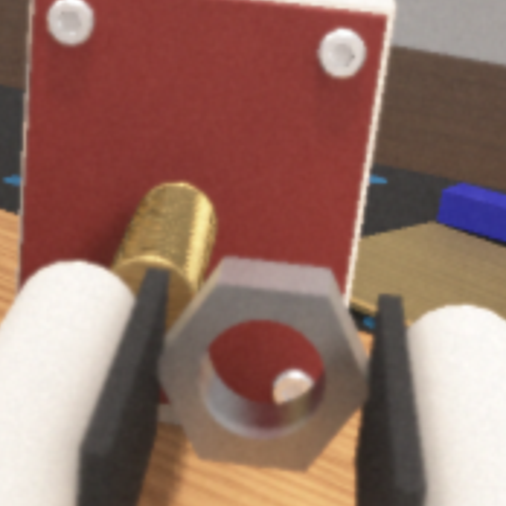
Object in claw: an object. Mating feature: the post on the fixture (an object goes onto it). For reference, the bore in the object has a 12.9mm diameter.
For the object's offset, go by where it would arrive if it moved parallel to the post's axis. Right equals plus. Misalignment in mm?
14.5 mm
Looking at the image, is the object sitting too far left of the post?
No
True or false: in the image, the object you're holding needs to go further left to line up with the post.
True
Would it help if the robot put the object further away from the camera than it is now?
Yes
